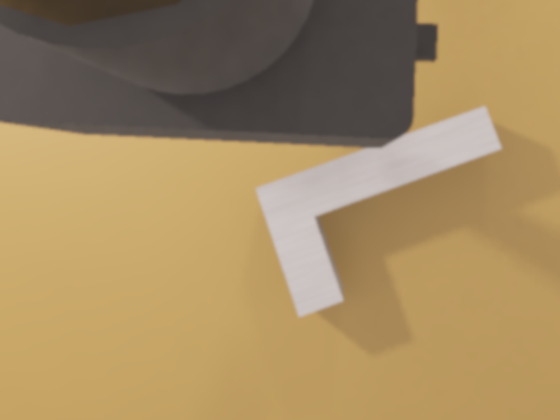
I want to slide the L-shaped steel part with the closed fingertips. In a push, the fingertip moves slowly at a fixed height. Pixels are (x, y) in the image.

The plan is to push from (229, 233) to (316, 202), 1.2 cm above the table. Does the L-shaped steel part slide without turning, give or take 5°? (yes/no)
yes
